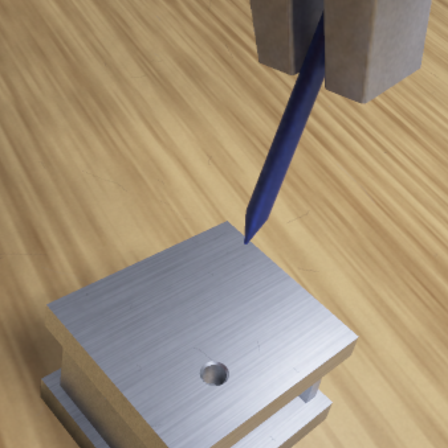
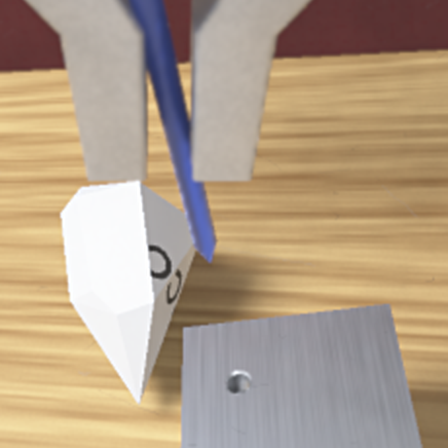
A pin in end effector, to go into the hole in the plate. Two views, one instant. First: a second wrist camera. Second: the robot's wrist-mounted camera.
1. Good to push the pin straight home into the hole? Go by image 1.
No. Swing the pin's tail end 6° left and 12° closer to the camera, pivoting on its lower end. Then push it straight in.
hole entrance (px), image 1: (214, 373)
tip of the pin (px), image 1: (245, 243)
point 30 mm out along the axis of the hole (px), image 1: (244, 255)
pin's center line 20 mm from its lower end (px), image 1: (288, 135)
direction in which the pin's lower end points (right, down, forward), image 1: [-0.37, 0.87, 0.32]
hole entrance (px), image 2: (238, 382)
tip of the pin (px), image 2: (209, 260)
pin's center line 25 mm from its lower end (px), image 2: (186, 166)
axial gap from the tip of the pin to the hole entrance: 0.033 m
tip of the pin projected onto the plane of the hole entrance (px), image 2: (239, 381)
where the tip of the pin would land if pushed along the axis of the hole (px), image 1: (212, 373)
